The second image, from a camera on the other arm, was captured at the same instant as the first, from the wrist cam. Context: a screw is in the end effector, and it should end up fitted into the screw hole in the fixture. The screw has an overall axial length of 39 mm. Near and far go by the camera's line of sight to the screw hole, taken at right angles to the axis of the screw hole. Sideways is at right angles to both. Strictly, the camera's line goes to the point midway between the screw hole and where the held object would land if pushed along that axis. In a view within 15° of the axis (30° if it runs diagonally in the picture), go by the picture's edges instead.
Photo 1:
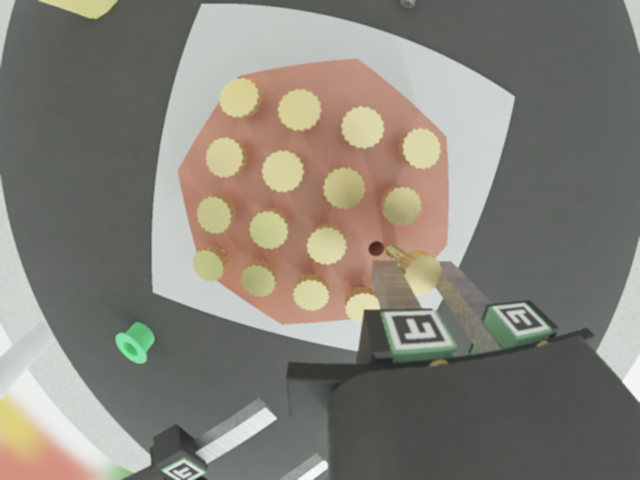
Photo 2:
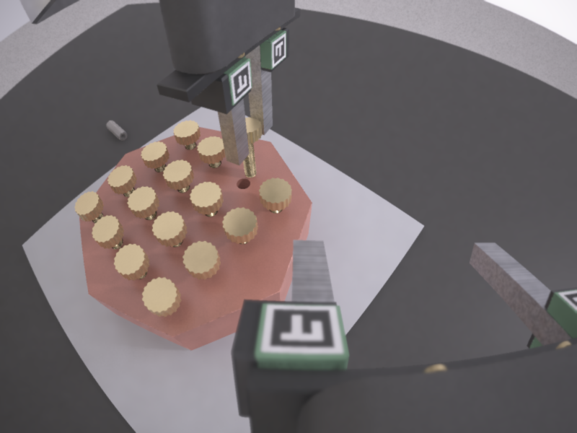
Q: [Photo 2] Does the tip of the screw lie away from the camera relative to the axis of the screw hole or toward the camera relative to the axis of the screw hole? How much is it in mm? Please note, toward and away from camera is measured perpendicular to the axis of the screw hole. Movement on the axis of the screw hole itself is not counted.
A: away, 6.8 mm

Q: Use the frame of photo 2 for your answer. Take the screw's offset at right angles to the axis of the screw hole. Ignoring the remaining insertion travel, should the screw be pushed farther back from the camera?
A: No.

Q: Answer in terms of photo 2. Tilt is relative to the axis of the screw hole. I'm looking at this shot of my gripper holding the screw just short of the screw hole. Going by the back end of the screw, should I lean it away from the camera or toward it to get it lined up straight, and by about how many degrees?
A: Toward the camera, 9°

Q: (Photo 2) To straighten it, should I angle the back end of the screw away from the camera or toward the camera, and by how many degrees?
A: Toward the camera, 9 degrees
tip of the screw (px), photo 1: (391, 250)
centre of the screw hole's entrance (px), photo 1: (376, 248)
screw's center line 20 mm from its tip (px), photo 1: (406, 262)
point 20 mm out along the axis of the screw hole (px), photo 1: (383, 263)
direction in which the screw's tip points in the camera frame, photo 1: [-0.11, -0.25, 0.96]
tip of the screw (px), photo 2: (250, 174)
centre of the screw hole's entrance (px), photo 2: (243, 183)
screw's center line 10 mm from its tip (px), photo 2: (249, 162)
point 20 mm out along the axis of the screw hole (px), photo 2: (240, 163)
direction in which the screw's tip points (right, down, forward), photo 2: [0.01, 0.68, 0.73]
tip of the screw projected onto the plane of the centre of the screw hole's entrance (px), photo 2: (250, 175)
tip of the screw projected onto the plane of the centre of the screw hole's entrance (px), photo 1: (391, 250)

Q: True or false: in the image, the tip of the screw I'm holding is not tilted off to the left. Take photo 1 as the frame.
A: False
